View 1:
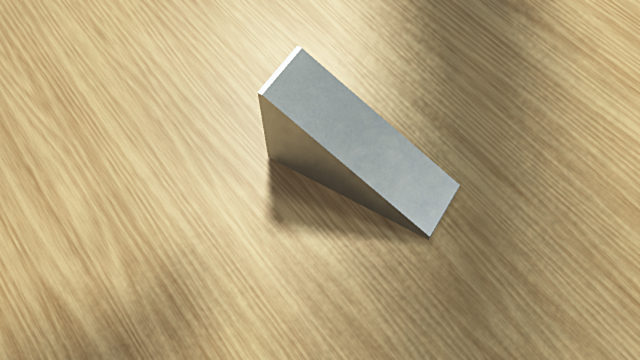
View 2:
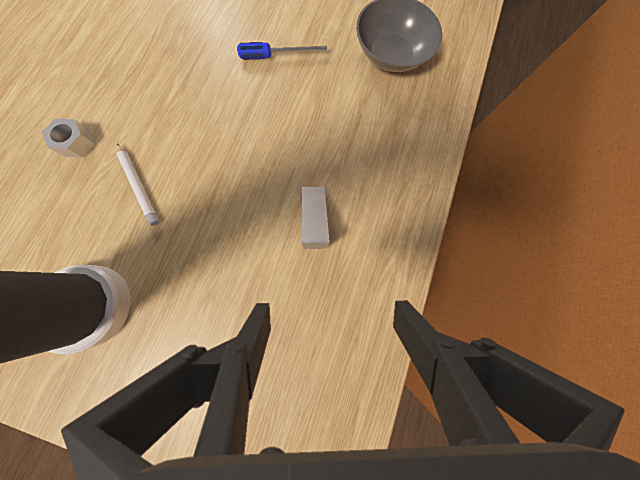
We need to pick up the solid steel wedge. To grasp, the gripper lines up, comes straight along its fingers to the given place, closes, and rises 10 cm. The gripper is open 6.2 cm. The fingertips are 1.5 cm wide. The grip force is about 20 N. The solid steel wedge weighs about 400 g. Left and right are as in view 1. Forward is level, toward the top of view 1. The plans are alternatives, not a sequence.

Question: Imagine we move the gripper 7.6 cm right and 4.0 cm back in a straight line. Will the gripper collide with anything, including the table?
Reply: No.

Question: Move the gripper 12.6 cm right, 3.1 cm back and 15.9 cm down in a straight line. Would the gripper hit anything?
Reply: Yes

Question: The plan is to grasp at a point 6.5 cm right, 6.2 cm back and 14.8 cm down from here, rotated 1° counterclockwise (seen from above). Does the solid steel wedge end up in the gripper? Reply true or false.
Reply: false
